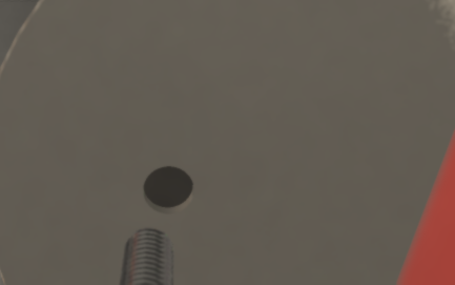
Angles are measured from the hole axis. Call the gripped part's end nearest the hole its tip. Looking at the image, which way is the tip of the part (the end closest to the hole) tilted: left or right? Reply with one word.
right

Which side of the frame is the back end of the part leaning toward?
Left

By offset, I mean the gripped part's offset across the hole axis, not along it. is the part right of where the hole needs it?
no

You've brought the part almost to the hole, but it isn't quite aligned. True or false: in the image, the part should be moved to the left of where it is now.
False

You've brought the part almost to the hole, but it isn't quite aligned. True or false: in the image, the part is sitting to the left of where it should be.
True

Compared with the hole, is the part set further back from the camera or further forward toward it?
Further back

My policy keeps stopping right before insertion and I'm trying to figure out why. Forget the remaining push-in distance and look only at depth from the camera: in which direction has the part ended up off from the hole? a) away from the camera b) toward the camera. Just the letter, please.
a

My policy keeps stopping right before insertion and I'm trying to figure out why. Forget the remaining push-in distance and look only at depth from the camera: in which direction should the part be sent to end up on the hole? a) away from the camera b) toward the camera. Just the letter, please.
b
